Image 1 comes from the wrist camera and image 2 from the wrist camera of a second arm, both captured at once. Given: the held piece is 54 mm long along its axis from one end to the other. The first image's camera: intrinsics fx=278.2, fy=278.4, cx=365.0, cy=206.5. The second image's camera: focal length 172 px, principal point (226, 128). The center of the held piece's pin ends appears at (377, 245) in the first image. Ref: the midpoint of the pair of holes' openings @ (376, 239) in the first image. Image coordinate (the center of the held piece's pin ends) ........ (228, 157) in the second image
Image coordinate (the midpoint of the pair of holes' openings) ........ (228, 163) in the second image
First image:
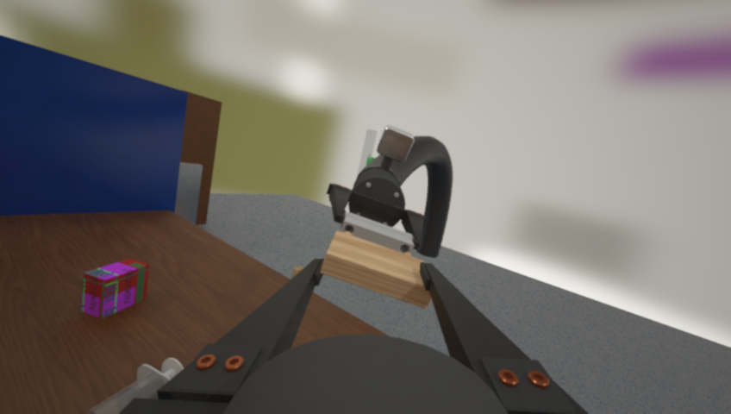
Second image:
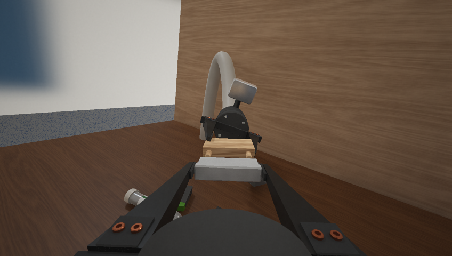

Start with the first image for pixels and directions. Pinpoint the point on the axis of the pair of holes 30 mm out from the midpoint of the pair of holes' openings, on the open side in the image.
(376, 255)
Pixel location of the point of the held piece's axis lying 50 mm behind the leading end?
(377, 278)
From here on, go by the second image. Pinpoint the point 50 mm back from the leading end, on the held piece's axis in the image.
(228, 143)
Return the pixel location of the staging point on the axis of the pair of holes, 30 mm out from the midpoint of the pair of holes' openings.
(228, 152)
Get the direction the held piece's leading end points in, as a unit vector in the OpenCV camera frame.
[-0.03, 0.22, -0.98]
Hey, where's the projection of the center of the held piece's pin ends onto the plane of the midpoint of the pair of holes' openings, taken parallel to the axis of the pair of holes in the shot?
(228, 162)
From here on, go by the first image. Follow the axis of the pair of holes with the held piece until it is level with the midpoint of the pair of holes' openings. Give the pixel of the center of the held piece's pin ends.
(377, 239)
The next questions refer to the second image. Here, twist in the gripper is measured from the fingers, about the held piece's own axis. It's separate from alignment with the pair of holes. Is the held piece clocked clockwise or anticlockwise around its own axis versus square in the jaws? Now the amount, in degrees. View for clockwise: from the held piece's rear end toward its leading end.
clockwise, 18 degrees
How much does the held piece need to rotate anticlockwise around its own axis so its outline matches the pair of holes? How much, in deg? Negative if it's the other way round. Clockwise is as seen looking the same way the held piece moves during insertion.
0
